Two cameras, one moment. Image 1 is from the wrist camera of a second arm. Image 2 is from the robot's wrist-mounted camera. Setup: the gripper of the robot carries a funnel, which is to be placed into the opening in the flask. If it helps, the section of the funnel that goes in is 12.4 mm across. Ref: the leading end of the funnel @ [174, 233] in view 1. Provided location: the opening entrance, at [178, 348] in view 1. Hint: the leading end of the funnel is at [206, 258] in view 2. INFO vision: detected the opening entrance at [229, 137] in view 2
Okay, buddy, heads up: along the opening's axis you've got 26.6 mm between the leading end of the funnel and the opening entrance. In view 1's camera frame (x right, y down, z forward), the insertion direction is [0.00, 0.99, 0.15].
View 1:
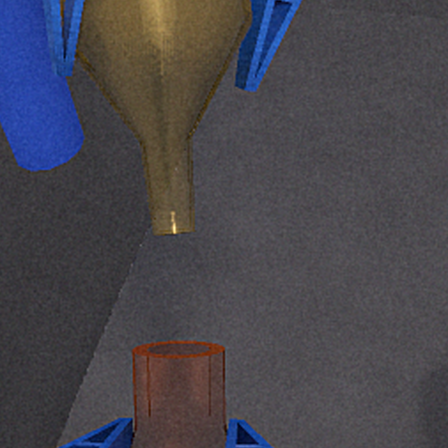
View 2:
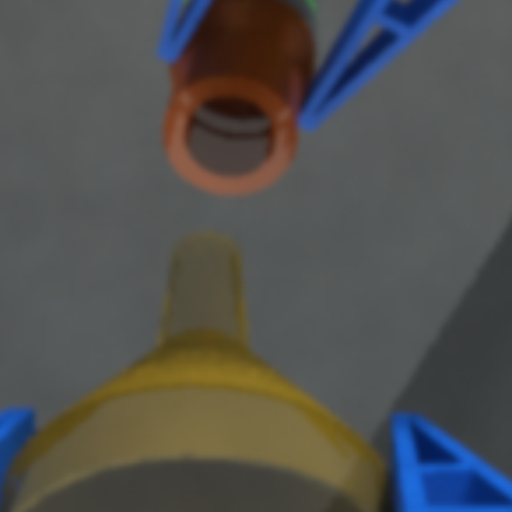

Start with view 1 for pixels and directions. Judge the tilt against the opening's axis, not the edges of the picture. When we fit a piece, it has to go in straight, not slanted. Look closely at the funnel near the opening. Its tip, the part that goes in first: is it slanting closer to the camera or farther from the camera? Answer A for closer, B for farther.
A
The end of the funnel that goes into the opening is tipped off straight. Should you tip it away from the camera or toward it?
away
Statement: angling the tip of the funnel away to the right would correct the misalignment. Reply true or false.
false
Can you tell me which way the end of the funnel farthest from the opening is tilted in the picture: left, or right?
Left
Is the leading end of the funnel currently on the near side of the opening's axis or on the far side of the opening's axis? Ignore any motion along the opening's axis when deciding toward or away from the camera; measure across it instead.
far side
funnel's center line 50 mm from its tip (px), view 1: [156, 32]
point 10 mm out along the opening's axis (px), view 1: [177, 306]
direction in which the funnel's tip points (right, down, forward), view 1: [0.09, 0.99, 0.12]
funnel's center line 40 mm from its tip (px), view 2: [200, 462]
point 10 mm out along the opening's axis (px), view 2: [224, 168]
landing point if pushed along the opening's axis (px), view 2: [221, 166]
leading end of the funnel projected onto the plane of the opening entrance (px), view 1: [175, 344]
